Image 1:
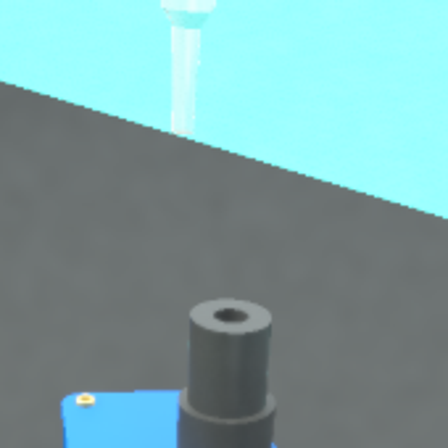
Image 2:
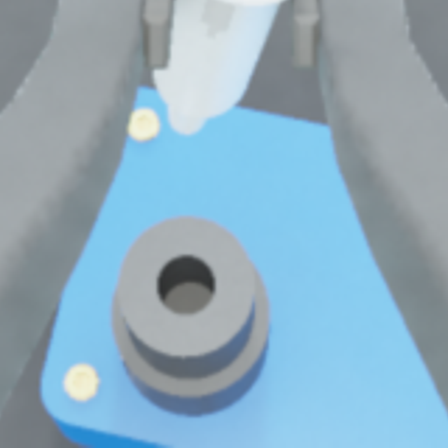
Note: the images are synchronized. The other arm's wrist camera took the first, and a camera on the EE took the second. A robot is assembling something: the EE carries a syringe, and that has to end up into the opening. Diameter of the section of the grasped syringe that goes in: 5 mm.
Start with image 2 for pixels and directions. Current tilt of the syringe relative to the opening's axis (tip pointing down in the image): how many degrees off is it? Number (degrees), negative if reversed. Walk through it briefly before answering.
Tip at (187, 115)
30 mm back along its center line: (207, 49)
If it were straight, that would be at (178, 32)
The difference has a component of 16.3 px down in the image
At about 10.27 px/mm, that's 16.3 / 10.27 = 1.6 mm
Its back end leans asin(1.6 / 30) = 3° that way, so its tip points up in the image
Answer: -3

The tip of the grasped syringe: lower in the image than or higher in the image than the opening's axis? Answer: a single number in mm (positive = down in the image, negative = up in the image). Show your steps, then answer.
Tip at (187, 115), opening at (186, 284)
Gap along the axis ≈ 36.8 mm
Pushed straight in, it lands at (195, 193)
Its miss has a component of 91.5 px up in the image
Scale that way ≈ 8.29 px/mm
Offset = 91.5 / 8.29 = 11.0 mm
Answer: -11.0

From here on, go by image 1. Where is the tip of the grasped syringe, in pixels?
(182, 132)

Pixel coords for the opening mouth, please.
(231, 315)

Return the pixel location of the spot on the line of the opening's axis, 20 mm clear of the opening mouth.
(235, 218)

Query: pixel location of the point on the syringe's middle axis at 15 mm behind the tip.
(186, 44)

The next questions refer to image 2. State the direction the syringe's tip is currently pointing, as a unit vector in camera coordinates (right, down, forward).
[-0.09, 0.39, 0.91]

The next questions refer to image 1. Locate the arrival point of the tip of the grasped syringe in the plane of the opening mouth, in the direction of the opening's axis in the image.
(177, 319)

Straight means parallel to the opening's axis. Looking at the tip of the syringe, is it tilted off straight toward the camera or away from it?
Toward

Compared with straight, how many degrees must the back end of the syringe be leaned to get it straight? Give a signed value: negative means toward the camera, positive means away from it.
-6°
